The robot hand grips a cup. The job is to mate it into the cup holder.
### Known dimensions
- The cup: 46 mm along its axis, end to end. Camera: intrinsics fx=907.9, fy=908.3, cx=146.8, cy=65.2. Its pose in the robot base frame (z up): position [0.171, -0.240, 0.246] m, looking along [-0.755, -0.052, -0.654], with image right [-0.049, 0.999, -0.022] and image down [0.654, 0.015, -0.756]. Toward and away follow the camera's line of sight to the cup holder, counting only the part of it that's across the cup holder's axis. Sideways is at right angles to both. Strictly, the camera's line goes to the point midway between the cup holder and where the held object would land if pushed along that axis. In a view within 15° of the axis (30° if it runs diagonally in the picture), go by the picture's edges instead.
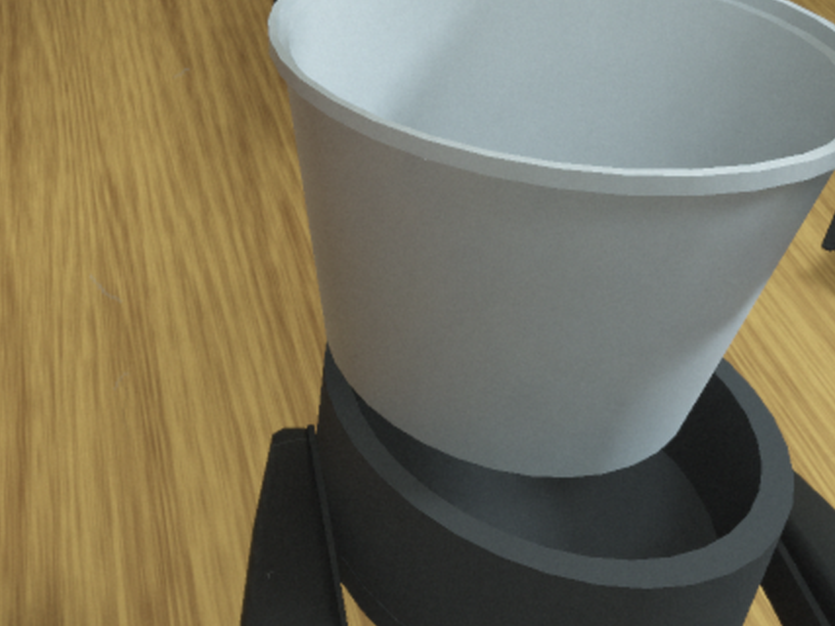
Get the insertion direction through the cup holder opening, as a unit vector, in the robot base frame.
[0.28, -0.01, -0.96]
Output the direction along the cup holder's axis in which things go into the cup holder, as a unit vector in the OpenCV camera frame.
[0.00, 0.91, 0.41]
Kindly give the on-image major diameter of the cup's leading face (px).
376
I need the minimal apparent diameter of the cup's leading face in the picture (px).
224
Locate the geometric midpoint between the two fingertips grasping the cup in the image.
[522, 133]
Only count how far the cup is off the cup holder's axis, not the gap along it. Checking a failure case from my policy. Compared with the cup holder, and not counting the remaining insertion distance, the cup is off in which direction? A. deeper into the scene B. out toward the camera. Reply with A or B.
A
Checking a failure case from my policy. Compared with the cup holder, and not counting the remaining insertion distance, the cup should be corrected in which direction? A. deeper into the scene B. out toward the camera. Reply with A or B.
B
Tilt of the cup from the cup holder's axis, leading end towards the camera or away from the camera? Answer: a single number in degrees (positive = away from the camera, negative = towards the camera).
2
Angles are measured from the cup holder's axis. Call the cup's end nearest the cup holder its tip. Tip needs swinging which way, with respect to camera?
Toward the camera.
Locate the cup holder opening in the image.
[540, 388]
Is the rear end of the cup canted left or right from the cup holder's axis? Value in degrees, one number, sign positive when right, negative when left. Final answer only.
-2
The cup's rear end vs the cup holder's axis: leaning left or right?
Left
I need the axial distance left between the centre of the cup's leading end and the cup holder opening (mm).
3
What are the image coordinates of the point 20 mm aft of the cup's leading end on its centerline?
[516, 214]
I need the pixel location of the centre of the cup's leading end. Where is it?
[496, 336]
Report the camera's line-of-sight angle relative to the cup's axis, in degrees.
50
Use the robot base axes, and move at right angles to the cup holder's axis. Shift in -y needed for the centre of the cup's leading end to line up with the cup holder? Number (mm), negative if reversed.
-4
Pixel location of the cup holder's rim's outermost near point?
[513, 536]
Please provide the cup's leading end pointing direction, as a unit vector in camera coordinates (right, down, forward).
[0.04, 0.91, 0.42]
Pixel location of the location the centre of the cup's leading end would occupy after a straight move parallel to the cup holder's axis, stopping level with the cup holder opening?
[493, 353]
